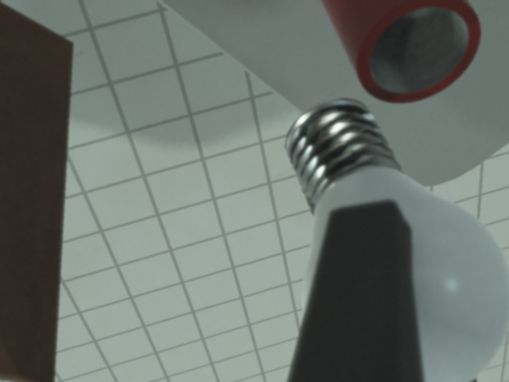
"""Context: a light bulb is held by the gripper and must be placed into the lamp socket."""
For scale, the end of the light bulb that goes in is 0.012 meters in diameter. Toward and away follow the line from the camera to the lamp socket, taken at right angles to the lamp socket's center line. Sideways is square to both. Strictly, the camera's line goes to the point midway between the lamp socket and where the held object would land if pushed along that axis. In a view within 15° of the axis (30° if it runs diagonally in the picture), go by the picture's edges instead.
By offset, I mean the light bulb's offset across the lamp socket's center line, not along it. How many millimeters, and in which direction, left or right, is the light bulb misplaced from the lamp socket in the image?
14.1 mm, left
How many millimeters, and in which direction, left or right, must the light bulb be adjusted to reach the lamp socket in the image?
14.1 mm, right
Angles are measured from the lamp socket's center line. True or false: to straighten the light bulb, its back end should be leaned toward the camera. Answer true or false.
true
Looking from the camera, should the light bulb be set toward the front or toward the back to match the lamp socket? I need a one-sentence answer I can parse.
It should be set toward the front.
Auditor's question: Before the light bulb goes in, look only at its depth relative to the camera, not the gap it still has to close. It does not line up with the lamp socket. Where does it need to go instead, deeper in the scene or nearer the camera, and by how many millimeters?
Nearer the camera, 3.0 mm
